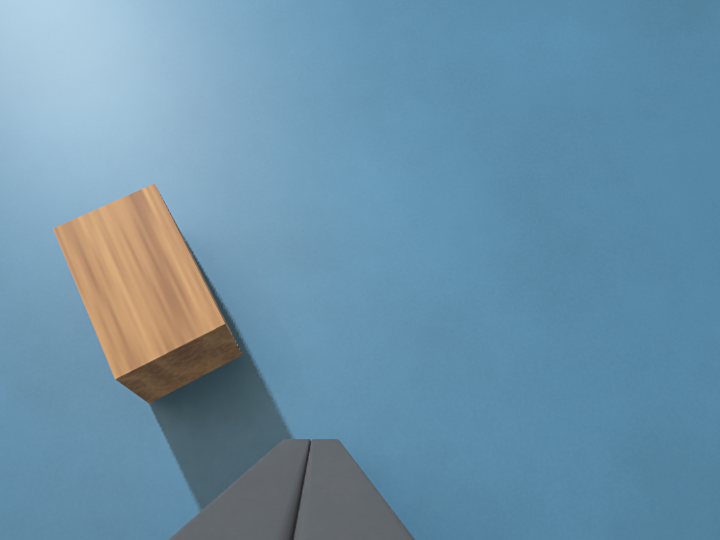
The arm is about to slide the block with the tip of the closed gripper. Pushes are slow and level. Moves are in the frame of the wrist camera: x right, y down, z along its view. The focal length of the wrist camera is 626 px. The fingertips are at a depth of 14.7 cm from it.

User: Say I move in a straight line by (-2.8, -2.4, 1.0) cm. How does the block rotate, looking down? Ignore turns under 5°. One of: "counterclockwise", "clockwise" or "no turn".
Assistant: no turn

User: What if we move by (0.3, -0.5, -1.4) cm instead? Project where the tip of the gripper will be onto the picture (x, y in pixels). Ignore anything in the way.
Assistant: (319, 441)

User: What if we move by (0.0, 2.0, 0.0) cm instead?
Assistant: (311, 529)
